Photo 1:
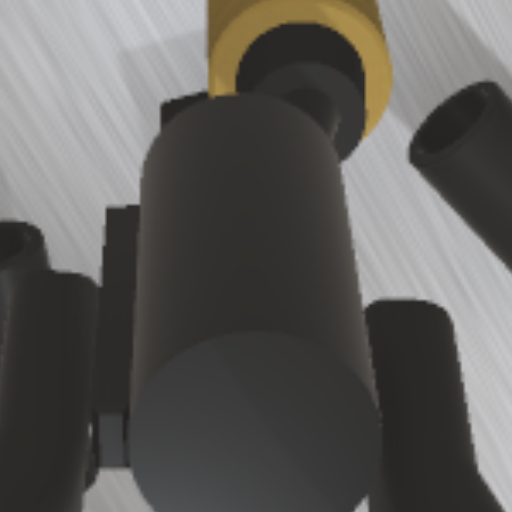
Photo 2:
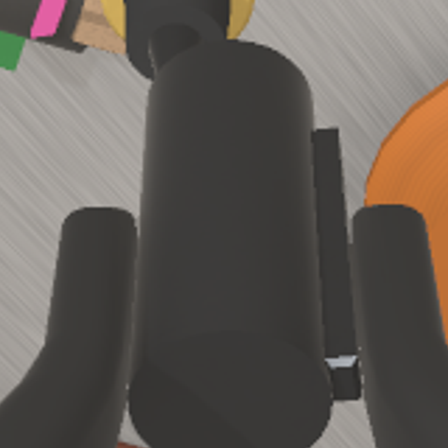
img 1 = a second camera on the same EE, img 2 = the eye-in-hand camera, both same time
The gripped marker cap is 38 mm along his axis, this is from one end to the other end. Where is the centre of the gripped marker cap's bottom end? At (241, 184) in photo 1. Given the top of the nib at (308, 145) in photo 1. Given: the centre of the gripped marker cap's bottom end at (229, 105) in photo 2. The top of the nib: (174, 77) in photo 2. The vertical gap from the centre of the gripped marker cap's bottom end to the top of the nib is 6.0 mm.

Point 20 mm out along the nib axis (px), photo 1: (322, 258)
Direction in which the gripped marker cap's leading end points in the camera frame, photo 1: [-0.01, -0.34, 0.94]
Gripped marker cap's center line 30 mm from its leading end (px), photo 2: (230, 332)
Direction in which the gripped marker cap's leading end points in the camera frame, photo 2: [0.00, -0.54, 0.84]
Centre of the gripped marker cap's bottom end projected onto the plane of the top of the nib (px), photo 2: (229, 67)
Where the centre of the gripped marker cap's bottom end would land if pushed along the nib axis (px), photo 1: (239, 152)

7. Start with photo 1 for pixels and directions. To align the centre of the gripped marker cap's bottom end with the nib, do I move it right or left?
Right

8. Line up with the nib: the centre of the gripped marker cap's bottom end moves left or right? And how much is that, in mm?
Right, 5.6 mm

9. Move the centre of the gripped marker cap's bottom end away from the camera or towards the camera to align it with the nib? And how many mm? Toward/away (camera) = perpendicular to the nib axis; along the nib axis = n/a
Towards, 0.1 mm
